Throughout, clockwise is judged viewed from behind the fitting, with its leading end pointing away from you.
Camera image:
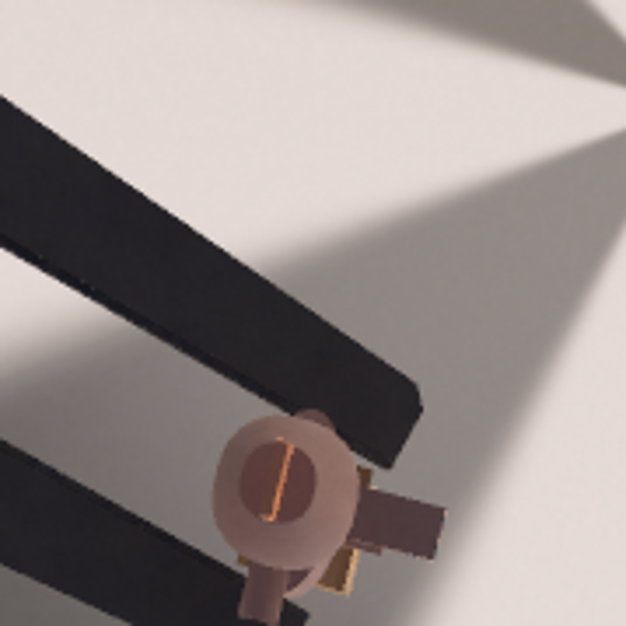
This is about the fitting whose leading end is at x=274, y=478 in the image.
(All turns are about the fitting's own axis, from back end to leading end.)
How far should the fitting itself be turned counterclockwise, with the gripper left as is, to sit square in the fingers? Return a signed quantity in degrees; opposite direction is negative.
15
